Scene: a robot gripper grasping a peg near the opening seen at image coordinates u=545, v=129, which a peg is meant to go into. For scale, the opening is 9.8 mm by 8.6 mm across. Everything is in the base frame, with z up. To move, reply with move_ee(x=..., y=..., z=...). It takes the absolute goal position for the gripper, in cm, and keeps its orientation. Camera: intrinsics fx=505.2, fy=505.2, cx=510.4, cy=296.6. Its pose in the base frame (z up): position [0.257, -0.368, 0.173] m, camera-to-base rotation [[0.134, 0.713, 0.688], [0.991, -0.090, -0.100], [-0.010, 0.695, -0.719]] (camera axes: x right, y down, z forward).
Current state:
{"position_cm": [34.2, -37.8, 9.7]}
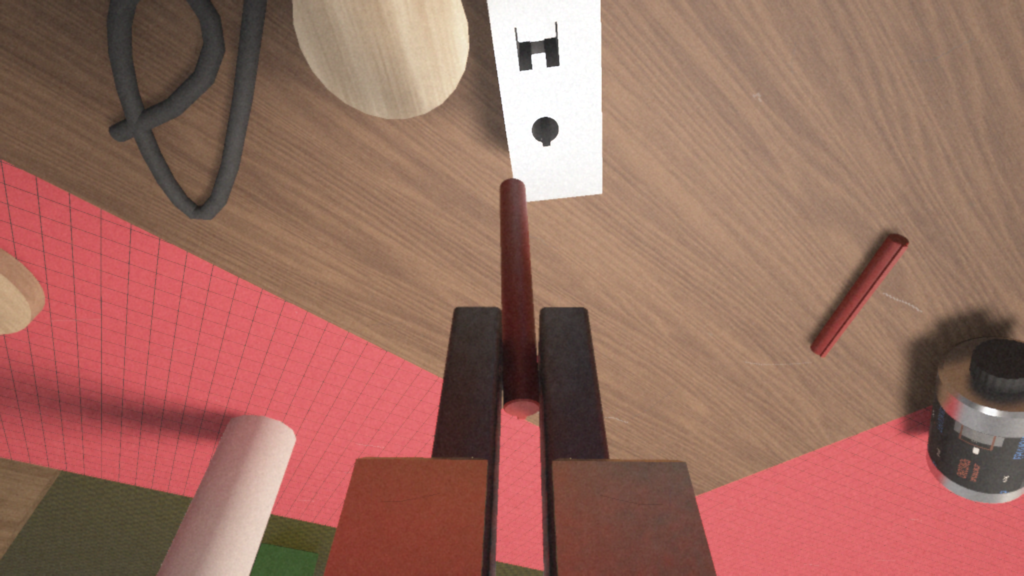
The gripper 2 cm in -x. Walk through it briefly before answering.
Now at [34.2, -37.8, 9.7]
Move by [-2.0, 0.0, 0.0]
x: 34.2 - 2.0 = 32.2
y: -37.8 + 0.0 = -37.8
z: 9.7 + 0.0 = 9.7
Answer: move_ee(x=32.2, y=-37.8, z=9.7)
